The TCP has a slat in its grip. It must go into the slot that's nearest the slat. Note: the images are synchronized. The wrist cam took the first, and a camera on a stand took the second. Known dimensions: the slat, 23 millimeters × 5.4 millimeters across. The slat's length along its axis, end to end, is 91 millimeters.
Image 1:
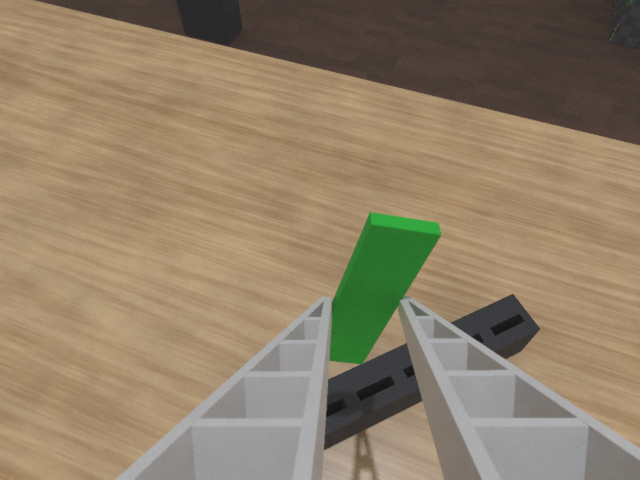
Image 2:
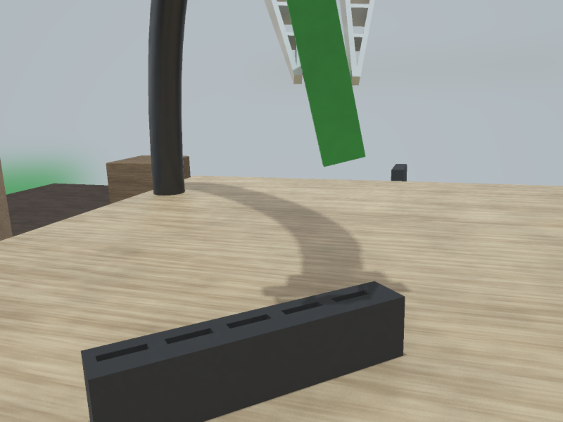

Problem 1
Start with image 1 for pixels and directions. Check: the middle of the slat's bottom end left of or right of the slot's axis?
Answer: right

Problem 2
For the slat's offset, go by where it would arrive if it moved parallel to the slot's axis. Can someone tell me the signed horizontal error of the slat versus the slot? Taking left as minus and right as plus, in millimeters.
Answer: +4 mm

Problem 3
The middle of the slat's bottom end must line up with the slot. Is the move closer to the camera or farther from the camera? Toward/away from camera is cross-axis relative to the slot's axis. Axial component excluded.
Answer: closer

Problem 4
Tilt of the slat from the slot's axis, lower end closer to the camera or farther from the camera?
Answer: closer

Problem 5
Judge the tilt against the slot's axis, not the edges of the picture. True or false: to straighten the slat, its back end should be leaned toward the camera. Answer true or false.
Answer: true

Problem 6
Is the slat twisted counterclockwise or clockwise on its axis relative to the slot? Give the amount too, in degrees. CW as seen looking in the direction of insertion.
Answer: clockwise, 26°

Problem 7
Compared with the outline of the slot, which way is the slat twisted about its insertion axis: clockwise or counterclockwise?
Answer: It's twisted clockwise.

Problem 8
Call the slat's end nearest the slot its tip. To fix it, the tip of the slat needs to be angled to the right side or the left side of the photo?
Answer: It needs to be angled to the right side.

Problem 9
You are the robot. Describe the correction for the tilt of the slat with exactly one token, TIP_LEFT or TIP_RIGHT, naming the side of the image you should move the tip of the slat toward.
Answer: TIP_RIGHT

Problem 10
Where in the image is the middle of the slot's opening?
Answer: (326, 411)

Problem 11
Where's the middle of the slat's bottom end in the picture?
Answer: (337, 356)

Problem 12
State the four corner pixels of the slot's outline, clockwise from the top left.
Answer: (306, 415), (342, 398), (347, 407), (310, 425)

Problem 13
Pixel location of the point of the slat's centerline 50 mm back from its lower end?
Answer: (368, 295)

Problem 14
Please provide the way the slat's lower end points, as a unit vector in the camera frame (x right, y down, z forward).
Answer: [-0.22, 0.63, 0.75]

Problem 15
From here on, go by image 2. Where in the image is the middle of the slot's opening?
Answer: (350, 295)

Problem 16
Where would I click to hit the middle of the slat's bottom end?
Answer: (343, 160)

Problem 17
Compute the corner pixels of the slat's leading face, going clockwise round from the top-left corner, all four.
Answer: (322, 164), (363, 154), (365, 156), (323, 167)

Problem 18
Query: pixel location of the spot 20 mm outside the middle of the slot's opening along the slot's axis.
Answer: (350, 263)

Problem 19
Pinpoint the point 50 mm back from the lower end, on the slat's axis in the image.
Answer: (324, 67)

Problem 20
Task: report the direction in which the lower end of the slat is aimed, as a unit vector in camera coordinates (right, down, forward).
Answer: [0.24, 0.92, 0.33]

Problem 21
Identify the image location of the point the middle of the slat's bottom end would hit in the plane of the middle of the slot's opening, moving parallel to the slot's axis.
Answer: (343, 297)

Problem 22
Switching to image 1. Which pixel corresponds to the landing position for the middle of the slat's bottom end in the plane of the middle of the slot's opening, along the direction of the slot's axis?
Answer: (334, 407)
